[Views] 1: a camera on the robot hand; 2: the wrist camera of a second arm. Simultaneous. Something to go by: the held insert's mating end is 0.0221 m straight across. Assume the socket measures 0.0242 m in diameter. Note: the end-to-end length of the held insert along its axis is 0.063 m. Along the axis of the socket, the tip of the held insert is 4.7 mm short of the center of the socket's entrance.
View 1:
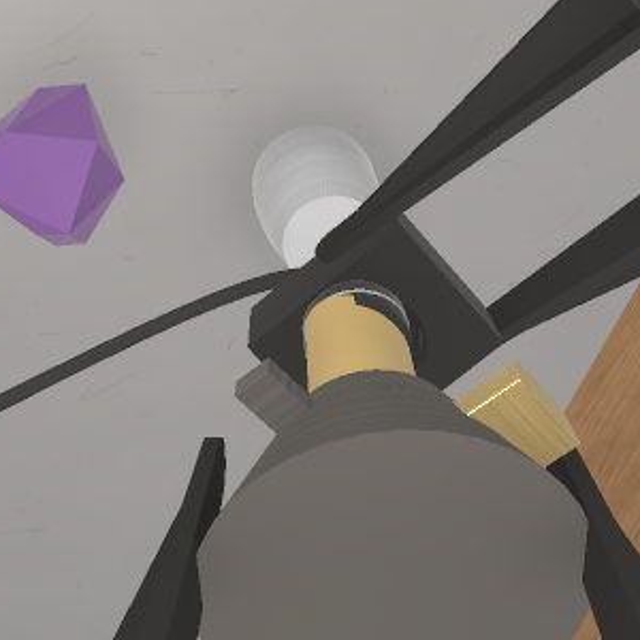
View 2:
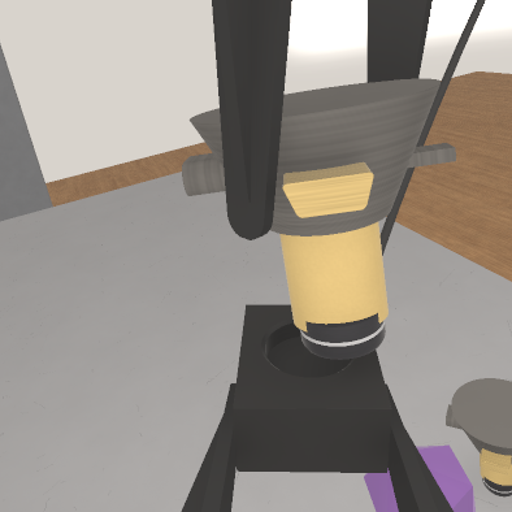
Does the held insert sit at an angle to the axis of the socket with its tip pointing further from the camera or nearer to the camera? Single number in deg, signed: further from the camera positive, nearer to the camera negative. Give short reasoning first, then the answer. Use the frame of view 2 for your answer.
If it were straight, the held insert would be seen about 54° from end-on
It's seen about 59° from end-on
Its back end leans 59 - 54 = 5° further from the camera, so its tip points nearer to the camera
So: -5
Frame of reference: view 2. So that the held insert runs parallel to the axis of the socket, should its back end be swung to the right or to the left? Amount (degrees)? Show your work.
Tip at x=343, y=336
50 mm back along its center line: x=318, y=152
If it were straight, that would be at x=348, y=154
The difference has a component of 29.8 px to the left
At about 4.27 px/mm, that's 29.8 / 4.27 = 7.0 mm
Its back end leans asin(7.0 / 50) = 8° that way, so its tip points to the right
So: 8 degrees right
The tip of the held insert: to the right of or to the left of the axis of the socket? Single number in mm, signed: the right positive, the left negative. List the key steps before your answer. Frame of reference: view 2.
Tip at x=343, y=336, socket at x=308, y=344
Gap along the axis ≈ 4.7 mm
Pushed straight in, it lands at x=342, y=351
Its miss has a component of 34.2 px to the right
Scale that way ≈ 3.73 px/mm
Offset = 34.2 / 3.73 = 9.2 mm
So: 9.2
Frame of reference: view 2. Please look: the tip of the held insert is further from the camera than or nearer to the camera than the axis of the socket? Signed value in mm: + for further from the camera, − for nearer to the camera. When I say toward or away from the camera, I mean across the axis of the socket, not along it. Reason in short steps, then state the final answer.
View 2: tip at x=343, y=336, socket at x=308, y=344
View 1: tip at x=354, y=323, socket at x=368, y=349
Let g be the gap along the axis, d the offset away from view 2's camera, and s the offset to the right in view 2
s ≈ 9.2 mm
In view 2 it looks 2.3 mm out along the axis: 0.8 g + 0.6 d - 0.02 s = 2.3
In view 1 it looks -1.8 mm across the axis (right is positive): -0.91 d - 0.4 s = -1.8
Solving: g = 4.7 mm, d = -2.1 mm
So: -2.1
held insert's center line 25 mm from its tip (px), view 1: x=366, y=405
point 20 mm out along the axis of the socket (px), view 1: x=379, y=399
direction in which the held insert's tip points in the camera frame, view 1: [-0.05, -0.36, 0.93]
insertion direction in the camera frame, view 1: [-0.04, -0.20, 0.98]
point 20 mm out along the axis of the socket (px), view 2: x=308, y=280
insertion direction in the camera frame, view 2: [0.03, 0.94, 0.34]
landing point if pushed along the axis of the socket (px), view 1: x=352, y=313
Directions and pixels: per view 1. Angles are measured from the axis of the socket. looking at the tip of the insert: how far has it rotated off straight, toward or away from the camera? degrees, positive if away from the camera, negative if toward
-9°
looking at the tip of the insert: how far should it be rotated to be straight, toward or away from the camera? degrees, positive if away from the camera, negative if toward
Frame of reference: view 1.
+9°
